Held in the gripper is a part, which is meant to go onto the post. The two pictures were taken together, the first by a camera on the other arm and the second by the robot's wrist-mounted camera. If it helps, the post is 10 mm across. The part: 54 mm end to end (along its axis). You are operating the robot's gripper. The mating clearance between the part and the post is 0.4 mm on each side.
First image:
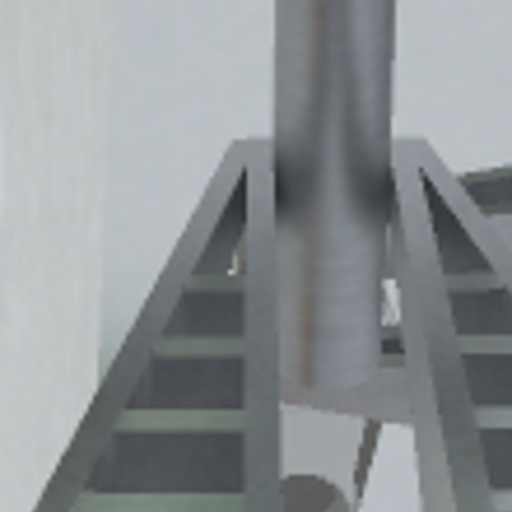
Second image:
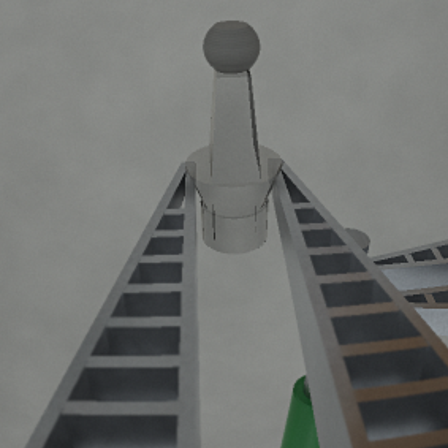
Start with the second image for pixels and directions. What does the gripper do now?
Swing the part's tail end 4 degrees right, pivoting on its leading end. Shift the part 30 mm right and 6 mm away from the camera. Then guide it straight on.
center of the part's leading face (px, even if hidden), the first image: (310, 194)
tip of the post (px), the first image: (326, 357)
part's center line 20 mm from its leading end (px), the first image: (307, 340)
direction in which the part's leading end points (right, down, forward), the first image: [0.00, -0.86, -0.51]
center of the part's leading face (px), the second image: (234, 235)
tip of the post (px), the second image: (351, 238)
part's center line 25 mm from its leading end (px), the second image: (233, 147)
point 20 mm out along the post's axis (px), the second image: (364, 171)
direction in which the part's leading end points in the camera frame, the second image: [0.03, 0.90, 0.43]
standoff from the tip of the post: 1 mm
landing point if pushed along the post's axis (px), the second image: (234, 237)
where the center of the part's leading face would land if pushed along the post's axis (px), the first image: (310, 188)

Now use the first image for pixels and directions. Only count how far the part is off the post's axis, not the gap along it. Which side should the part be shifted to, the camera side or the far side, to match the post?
The camera side, 31 mm.

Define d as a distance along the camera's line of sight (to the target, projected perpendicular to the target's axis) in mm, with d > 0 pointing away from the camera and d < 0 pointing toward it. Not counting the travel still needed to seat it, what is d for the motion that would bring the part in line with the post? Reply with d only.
-31
